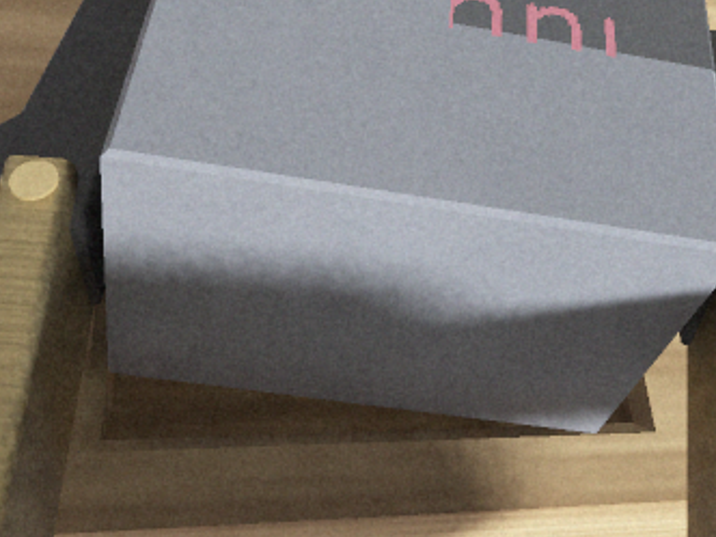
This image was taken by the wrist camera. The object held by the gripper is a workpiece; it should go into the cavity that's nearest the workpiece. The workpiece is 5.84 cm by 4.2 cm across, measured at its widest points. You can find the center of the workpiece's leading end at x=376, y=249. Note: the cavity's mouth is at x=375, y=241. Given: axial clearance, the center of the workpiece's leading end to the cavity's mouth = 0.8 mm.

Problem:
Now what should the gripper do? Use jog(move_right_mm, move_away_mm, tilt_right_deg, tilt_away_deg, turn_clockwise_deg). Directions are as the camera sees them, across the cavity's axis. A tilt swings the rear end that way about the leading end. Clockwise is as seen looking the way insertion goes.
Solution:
jog(-0.5, 1.5, 1, -1, -9)

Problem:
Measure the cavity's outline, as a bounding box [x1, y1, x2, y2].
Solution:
[99, 81, 638, 434]

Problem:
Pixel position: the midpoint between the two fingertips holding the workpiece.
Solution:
x=418, y=45

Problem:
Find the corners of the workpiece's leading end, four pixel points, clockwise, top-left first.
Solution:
x=190, y=91, x=580, y=155, x=589, y=429, x=115, y=370

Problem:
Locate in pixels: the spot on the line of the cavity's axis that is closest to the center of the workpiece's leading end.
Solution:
x=376, y=238

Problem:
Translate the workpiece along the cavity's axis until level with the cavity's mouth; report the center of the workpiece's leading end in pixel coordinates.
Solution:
x=375, y=252
